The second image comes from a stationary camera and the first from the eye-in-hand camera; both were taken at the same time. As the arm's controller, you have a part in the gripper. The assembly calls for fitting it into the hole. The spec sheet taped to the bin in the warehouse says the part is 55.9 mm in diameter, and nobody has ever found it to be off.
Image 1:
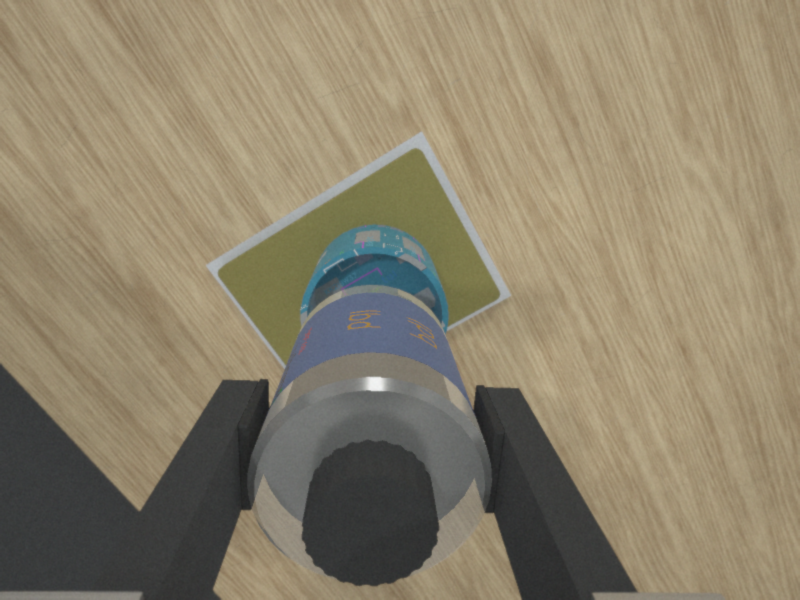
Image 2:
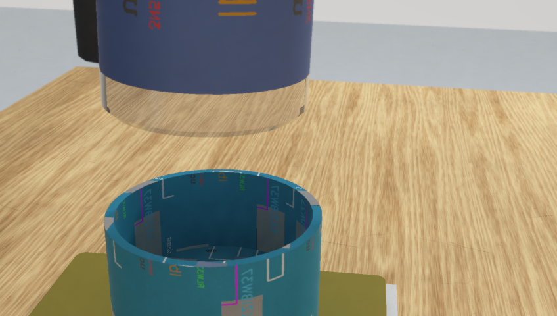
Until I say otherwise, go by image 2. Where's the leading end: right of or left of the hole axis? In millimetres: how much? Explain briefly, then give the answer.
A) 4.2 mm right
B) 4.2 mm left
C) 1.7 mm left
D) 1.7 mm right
Leading end at (205, 106), hole at (214, 211)
Gap along the axis ≈ 32.5 mm
Pushed straight in, it lands at (208, 212)
Its miss has a component of 5.7 px left
Scale that way ≈ 3.43 px/mm
Offset = 5.7 / 3.43 = 1.7 mm
So: C

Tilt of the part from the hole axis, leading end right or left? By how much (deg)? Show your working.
Leading end at (205, 106)
20 mm back along its center line: (206, 33)
If it were straight, that would be at (203, 33)
The difference has a component of 2.4 px right
At about 3.79 px/mm, that's 2.4 / 3.79 = 0.6 mm
Its rear end leans asin(0.6 / 20) = 2° that way, so its leading end points left
So: left, 2°

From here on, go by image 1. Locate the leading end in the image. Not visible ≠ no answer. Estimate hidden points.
(372, 356)

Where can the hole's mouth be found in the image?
(374, 319)

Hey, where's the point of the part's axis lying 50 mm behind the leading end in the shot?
(371, 431)

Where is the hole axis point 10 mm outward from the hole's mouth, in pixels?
(374, 328)

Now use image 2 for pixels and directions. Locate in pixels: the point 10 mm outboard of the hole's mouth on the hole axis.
(213, 179)

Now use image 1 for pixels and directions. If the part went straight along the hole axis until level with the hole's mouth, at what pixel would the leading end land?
(373, 322)

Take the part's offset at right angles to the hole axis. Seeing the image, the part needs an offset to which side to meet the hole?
The right
